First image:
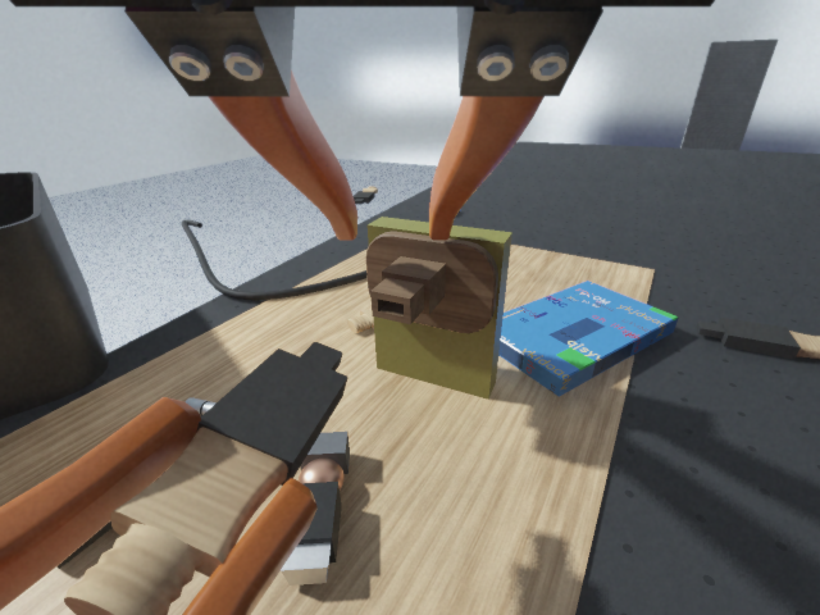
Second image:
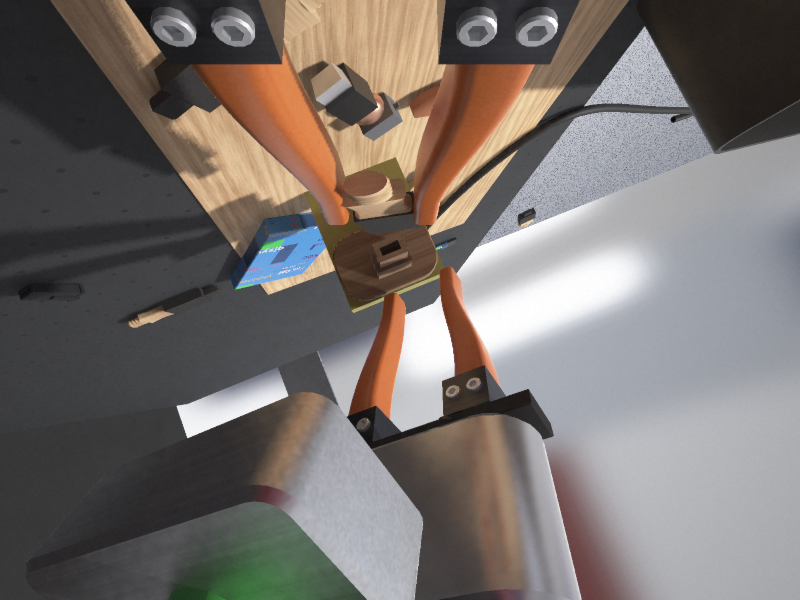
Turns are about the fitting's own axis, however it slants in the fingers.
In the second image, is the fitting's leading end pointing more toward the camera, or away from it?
away
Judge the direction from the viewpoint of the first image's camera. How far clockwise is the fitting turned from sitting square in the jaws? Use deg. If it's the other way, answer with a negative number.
-7.0
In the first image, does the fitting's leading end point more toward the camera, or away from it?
away
